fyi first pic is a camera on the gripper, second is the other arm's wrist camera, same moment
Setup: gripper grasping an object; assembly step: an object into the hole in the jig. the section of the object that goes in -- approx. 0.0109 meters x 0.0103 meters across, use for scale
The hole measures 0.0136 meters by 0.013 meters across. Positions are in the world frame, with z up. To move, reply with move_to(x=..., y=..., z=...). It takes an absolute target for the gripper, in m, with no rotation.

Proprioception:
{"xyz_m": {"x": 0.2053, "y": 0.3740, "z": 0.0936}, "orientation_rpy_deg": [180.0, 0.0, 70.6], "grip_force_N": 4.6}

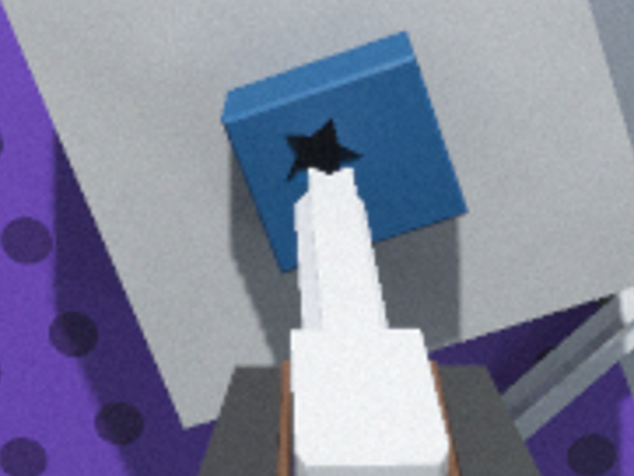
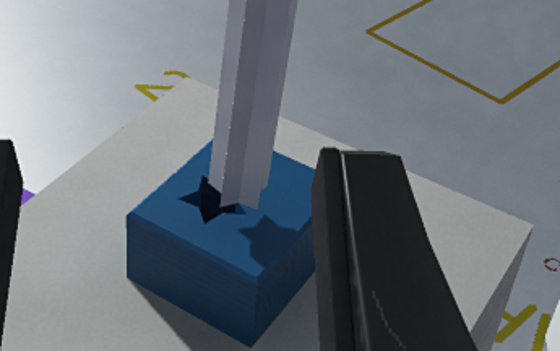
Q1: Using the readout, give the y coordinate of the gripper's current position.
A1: 0.3740
